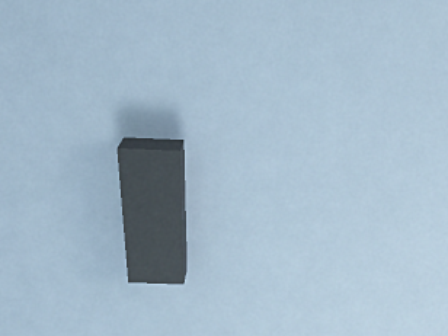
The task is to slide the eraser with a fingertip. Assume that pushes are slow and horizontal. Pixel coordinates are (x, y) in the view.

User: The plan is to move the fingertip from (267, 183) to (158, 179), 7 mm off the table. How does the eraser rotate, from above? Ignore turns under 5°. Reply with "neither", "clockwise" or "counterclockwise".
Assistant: counterclockwise
